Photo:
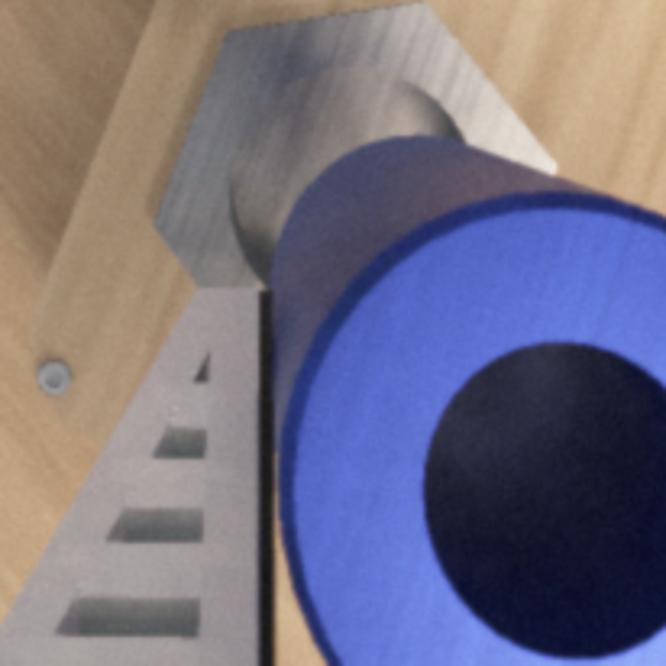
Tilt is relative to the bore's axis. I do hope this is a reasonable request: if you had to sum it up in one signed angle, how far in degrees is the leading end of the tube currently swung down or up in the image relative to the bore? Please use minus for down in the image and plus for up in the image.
-3.9°
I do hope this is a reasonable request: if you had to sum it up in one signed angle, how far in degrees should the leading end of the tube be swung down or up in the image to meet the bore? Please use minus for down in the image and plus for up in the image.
+3.9°
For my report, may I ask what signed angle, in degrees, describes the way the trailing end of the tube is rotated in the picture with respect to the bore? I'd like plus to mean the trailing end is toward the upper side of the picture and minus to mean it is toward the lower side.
+3.9°
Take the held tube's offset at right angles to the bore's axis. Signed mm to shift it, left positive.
4.3 mm
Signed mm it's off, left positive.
-4.3 mm
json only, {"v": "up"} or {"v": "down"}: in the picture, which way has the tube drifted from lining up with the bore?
{"v": "down"}
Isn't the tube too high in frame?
No
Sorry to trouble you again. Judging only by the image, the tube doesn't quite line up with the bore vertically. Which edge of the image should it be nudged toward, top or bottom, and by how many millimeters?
Top, 3.0 mm
